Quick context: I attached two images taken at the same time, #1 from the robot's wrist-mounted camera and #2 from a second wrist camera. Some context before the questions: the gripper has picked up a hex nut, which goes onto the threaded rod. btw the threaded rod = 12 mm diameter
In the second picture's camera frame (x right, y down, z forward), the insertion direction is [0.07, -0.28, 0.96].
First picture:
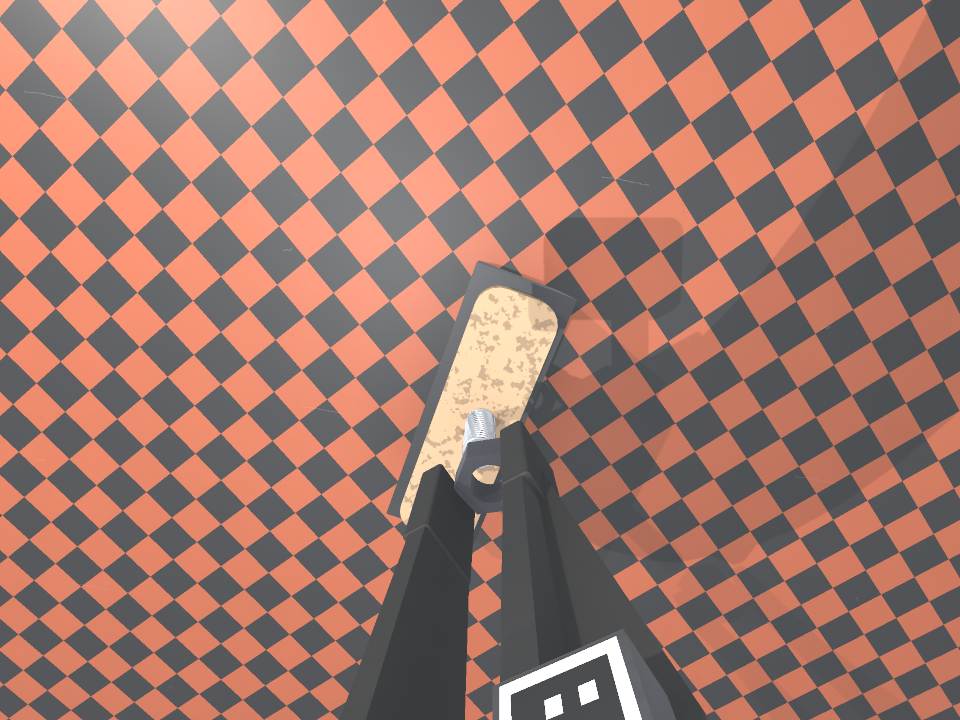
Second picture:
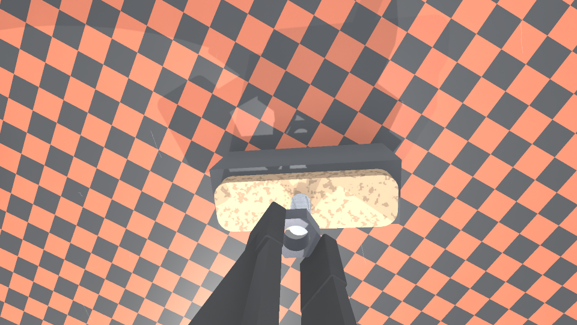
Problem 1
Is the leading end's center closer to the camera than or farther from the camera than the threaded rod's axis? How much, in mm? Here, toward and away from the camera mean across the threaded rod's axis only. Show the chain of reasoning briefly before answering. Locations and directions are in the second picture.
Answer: The second picture: leading end at (295, 227), threaded rod at (299, 225)
The first picture: leading end at (490, 466), threaded rod at (478, 453)
Let g be the gap along the axis, d the offset away from the second picture's camera, and s the offset to the right in the second picture
s ≈ -1.6 mm
In the second picture it looks 0.9 mm out along the axis: 0.48 g + 0.88 d + 0.01 s = 0.9
In the first picture it looks 3.8 mm out along the axis: 0.43 g - 0.37 d + 0.82 s = 3.8
Solving: g = 8.7 mm, d = -3.7 mm
So: closer, 3.7 mm
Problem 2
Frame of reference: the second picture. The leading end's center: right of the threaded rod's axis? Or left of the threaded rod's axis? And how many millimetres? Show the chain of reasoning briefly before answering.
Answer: Leading end at (295, 227), threaded rod at (299, 225)
Gap along the axis ≈ 8.7 mm
Pushed straight on, it lands at (296, 218)
Its miss has a component of 3.2 px left
Scale that way ≈ 1.98 px/mm
Offset = 3.2 / 1.98 = 1.6 mm
So: left, 1.6 mm
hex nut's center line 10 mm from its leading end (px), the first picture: (490, 483)
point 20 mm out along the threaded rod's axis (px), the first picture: (476, 484)
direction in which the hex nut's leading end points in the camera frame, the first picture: [0.03, -0.27, 0.96]
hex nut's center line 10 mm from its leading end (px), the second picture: (295, 238)
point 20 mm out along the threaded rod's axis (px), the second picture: (297, 247)
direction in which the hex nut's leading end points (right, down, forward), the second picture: [0.03, -0.27, 0.96]
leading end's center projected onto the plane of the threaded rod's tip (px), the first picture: (490, 454)
